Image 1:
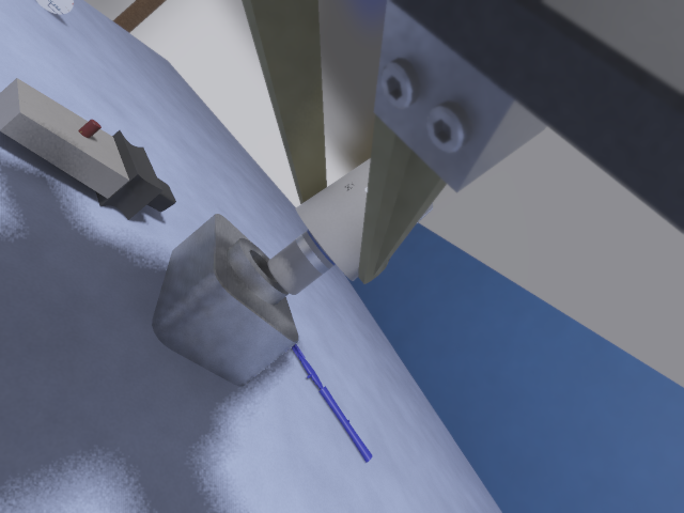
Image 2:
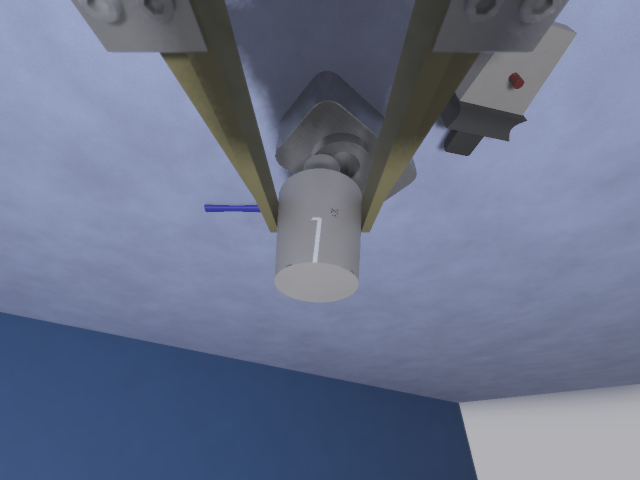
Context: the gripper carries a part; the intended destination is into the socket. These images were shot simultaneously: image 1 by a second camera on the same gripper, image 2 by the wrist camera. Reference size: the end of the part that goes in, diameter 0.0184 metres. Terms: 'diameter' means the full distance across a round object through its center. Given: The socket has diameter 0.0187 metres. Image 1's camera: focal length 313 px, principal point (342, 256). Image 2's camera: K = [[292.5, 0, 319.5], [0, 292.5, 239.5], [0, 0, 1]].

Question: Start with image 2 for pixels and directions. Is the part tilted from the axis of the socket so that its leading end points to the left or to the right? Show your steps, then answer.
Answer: Leading end at (321, 168)
50 mm back along its center line: (318, 249)
If it were straight, that would be at (322, 250)
The difference has a component of 4.2 px to the left
At about 2.46 px/mm, that's 4.2 / 2.46 = 1.7 mm
Its rear end leans asin(1.7 / 50) = 2° that way, so its leading end points to the right
=> Right
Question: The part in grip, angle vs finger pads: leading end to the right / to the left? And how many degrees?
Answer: Right, 2 deg
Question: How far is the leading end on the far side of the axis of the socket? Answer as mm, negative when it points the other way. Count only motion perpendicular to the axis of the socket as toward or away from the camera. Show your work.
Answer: Image 2: leading end at (321, 168), socket at (340, 167)
Image 1: leading end at (281, 278), socket at (265, 266)
Let g be the gap along the axis, d the offset away from image 2's camera, and s the offset to the right in image 2
s ≈ -9.8 mm
In image 2 it looks -0.4 mm out along the axis: 0.65 g + 0.76 d + 0.04 s = -0.4
In image 1 it looks 1.6 mm out along the axis: 0.97 g + 0.22 d + 0.08 s = 1.6
Solving: g = 3.1 mm, d = -2.6 mm
=> -2.6
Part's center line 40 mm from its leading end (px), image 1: (357, 219)
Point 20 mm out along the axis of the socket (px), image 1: (300, 236)
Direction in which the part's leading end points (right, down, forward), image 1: [-0.79, 0.61, 0.05]
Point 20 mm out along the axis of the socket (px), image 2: (342, 195)
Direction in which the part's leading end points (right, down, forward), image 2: [0.03, -0.80, 0.59]
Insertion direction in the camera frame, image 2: [0.00, -0.81, 0.59]
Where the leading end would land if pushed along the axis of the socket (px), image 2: (321, 164)
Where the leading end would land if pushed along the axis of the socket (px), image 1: (276, 283)
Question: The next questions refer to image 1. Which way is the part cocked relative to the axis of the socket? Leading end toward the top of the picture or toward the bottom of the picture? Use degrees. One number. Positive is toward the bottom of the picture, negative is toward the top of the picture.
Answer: -2
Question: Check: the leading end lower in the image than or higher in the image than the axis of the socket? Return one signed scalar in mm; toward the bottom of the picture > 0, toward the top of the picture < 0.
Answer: 8.4
